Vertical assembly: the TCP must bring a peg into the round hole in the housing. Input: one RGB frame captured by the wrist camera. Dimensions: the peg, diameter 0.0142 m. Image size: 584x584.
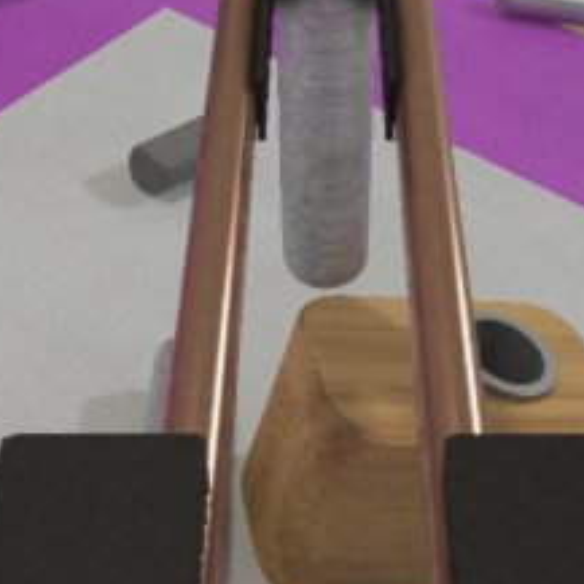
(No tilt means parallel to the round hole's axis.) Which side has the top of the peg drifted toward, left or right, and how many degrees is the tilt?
Left, 11.0°
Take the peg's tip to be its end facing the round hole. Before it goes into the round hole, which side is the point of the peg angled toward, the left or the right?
It's angled toward the right.
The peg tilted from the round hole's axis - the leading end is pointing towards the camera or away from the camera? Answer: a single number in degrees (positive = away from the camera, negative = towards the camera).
18.5
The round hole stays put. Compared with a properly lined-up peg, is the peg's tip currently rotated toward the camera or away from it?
The tip is rotated 18.5° away from the camera.
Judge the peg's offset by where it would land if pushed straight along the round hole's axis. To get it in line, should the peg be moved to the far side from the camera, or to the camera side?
To the far side from the camera, 14.6 mm.
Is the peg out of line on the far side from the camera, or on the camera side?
On the camera side, 14.6 mm.
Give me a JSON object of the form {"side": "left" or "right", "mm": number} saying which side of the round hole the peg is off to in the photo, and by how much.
{"side": "left", "mm": 33.5}
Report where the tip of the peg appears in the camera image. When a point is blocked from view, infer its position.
(325, 252)
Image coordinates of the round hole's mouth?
(503, 350)
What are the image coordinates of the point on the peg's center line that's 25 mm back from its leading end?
(325, 144)
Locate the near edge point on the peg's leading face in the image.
(311, 286)
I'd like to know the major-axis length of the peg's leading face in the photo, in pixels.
86
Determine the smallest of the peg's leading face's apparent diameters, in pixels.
71
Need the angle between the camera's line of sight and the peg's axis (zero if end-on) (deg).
38.7
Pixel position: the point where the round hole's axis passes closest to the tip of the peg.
(529, 292)
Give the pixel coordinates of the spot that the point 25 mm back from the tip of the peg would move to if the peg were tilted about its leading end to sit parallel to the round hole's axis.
(371, 125)
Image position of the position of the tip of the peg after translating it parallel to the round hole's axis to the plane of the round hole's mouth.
(303, 313)
